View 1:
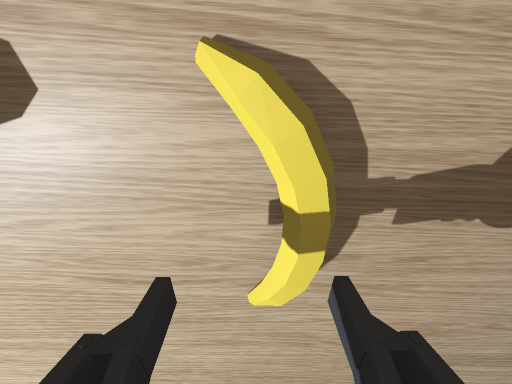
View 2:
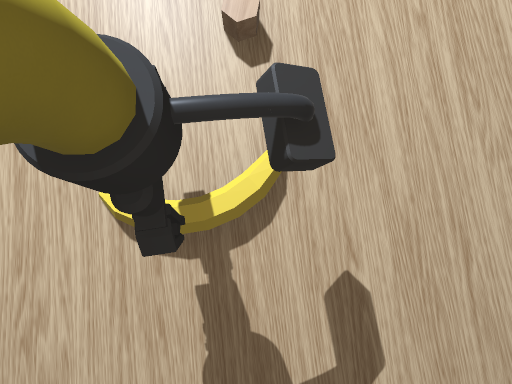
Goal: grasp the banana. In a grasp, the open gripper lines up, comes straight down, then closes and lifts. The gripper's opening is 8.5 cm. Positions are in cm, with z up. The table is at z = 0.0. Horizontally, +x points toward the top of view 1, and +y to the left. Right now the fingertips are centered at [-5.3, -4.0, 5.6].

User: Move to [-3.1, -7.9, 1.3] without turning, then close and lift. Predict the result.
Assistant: It's held firmly, and lifts cleanly.

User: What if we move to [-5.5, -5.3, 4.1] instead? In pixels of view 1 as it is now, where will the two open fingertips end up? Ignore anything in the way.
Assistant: [205, 271] and [344, 271]

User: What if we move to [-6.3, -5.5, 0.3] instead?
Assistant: [217, 239] and [324, 238]

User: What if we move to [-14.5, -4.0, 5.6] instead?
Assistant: [197, 371] and [309, 370]
